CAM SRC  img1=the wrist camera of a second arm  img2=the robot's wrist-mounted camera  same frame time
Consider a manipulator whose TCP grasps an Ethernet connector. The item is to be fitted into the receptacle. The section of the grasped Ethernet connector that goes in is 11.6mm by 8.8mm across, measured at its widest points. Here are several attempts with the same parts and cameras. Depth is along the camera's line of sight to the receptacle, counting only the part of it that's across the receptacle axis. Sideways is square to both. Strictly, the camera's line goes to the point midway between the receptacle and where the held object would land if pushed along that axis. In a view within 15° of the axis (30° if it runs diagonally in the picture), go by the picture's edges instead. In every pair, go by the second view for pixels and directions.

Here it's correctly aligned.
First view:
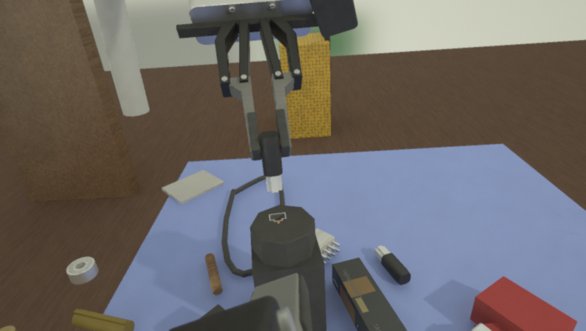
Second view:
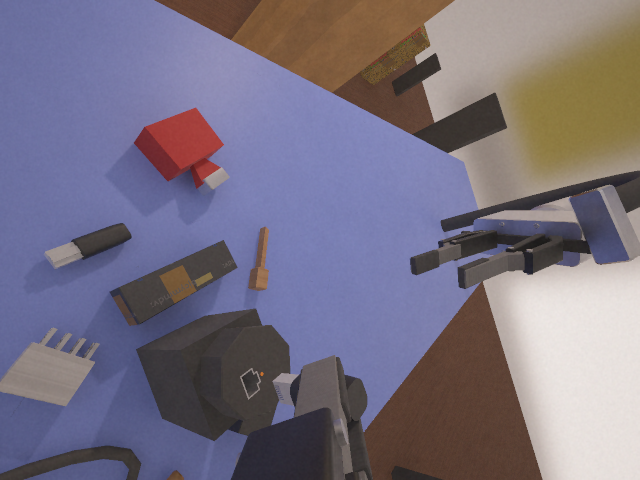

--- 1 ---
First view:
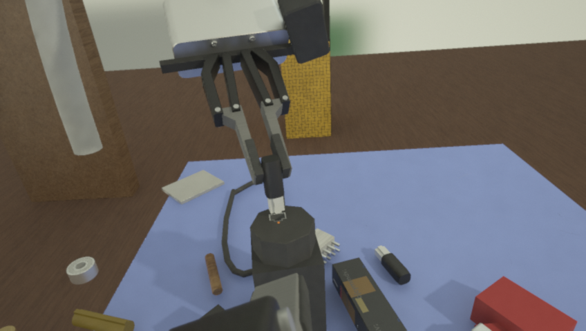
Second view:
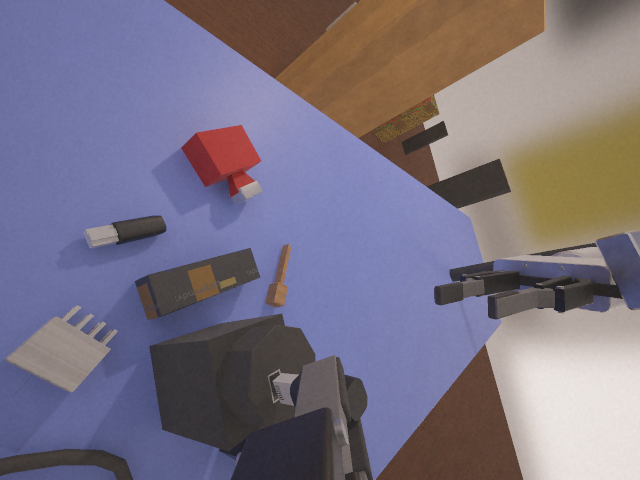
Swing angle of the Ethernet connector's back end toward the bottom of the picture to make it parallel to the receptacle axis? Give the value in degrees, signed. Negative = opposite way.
-2

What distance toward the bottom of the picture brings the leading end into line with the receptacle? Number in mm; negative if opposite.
-0.8

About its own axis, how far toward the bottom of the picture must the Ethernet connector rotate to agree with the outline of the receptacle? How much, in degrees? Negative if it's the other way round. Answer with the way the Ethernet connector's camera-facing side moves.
-11

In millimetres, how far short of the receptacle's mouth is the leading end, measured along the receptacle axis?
5.1 mm

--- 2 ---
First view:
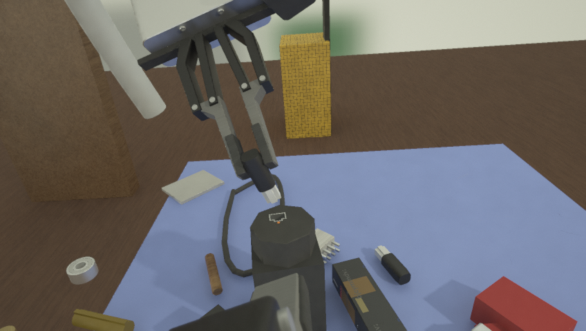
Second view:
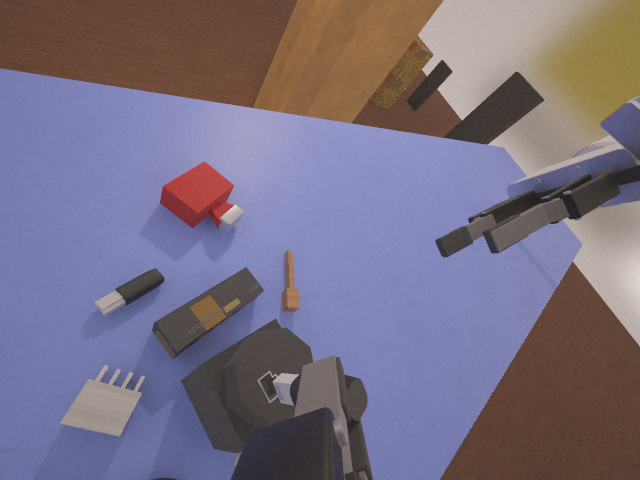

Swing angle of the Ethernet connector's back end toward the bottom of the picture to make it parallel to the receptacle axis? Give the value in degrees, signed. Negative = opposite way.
-14

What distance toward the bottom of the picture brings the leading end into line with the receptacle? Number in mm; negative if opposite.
-1.9

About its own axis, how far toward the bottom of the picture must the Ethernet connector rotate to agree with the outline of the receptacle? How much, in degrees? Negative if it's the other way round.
-1

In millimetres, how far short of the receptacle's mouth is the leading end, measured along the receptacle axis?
16.6 mm

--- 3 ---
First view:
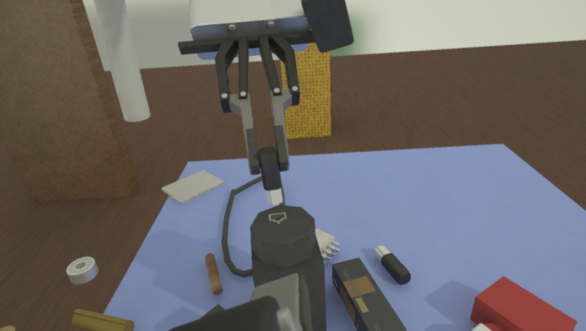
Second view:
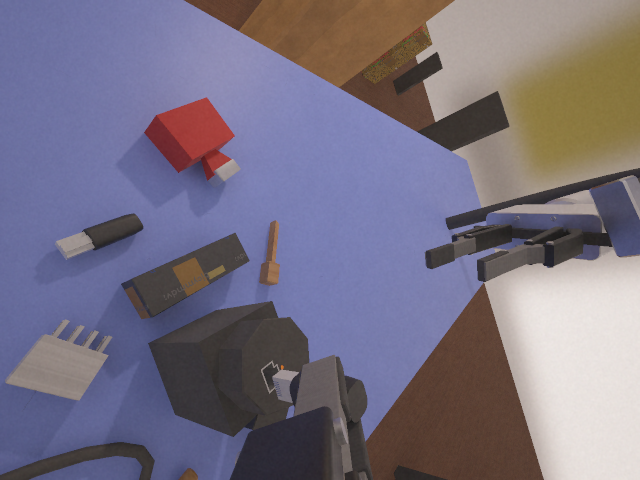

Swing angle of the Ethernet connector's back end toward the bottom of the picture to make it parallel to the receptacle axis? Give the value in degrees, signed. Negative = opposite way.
-3

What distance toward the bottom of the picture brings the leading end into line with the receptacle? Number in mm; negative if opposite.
-2.9

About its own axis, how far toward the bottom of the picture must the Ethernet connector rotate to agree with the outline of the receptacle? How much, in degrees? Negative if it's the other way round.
2

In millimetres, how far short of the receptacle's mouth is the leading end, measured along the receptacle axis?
11.9 mm

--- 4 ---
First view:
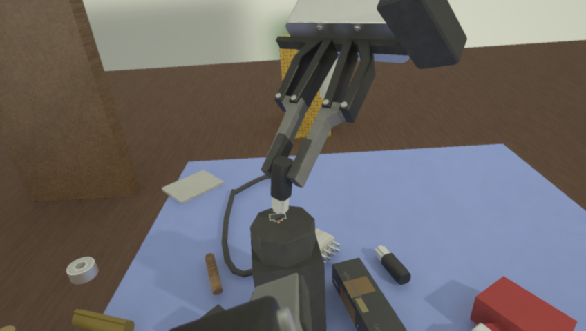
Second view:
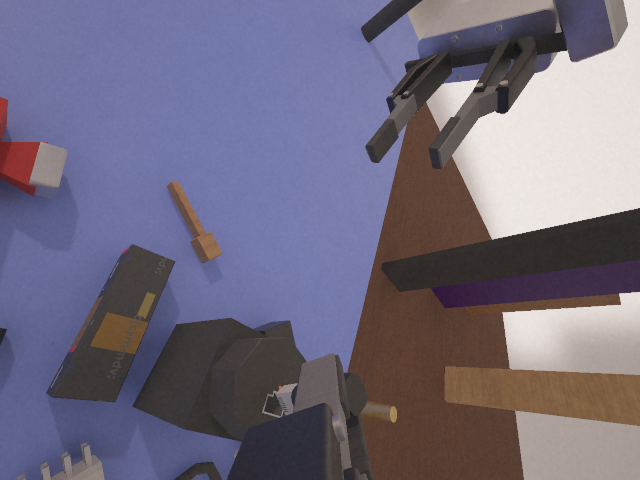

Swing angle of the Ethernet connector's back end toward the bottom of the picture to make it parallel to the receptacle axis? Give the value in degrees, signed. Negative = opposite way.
8

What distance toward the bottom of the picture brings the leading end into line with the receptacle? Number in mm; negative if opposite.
3.3

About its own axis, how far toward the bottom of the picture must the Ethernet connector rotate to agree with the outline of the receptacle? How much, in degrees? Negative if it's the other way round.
41

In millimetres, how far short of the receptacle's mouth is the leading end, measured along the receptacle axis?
9.0 mm
